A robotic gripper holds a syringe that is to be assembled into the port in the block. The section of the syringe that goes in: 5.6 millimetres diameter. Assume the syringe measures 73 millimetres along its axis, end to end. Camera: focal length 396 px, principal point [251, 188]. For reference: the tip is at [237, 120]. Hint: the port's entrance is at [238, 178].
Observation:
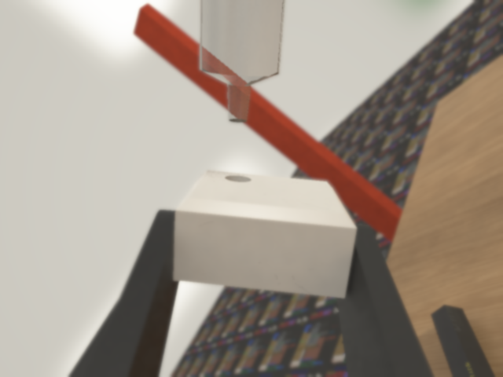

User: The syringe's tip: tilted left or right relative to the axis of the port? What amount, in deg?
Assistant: Right, 2°
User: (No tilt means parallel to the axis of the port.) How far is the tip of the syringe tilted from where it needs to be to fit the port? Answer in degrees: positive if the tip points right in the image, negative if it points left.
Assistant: +2°
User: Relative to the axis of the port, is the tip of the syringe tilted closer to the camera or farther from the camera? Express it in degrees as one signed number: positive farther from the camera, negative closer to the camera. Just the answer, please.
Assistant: 7
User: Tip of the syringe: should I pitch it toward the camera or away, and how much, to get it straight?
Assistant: Toward, 7°
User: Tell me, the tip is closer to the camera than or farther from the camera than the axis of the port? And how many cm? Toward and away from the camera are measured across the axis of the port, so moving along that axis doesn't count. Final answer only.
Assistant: Farther, 1.02 cm
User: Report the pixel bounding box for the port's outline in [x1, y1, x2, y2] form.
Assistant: [224, 175, 251, 182]
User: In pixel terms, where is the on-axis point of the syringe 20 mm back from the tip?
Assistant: [241, 32]
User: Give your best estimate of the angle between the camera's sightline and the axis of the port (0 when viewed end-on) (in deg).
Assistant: 76°
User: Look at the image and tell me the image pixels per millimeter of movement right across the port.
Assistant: 4.4
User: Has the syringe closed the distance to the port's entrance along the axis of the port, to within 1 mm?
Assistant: No
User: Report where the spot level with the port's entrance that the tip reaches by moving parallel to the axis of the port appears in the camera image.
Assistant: [233, 168]
